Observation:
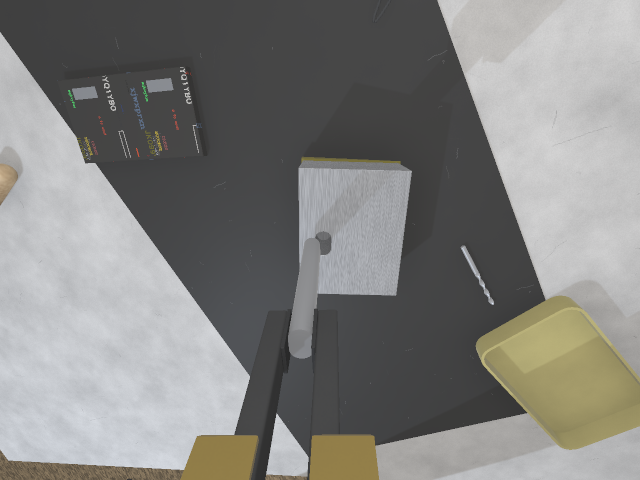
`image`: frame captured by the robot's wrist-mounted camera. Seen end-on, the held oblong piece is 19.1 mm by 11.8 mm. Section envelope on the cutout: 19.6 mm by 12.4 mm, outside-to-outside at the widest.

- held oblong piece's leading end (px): (312, 249)
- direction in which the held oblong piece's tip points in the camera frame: [0.01, -0.48, 0.88]
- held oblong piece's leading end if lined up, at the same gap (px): (323, 248)
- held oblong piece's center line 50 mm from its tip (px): (307, 288)
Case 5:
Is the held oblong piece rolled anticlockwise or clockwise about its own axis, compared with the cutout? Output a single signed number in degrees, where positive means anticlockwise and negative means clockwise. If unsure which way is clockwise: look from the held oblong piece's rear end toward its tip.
3.0
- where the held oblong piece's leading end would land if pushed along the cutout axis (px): (312, 244)
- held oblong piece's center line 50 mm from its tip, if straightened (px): (308, 280)
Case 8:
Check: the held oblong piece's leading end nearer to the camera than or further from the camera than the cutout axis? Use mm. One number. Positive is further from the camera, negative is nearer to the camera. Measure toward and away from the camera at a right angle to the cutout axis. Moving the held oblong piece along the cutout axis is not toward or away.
1
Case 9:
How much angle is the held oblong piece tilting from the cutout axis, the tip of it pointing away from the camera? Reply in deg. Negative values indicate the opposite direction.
-6.7
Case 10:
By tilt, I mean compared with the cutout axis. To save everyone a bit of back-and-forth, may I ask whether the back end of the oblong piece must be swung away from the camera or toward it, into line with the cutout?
Toward
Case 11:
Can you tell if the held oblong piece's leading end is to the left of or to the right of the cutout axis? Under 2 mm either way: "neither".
left
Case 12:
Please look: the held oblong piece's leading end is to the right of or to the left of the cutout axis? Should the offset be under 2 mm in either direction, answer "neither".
left
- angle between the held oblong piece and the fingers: 0.0 degrees
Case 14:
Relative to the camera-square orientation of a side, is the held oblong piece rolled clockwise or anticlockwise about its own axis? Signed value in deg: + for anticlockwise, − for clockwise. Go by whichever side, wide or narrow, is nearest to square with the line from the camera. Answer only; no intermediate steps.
8.9
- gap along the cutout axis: 10 mm
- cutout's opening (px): (323, 243)
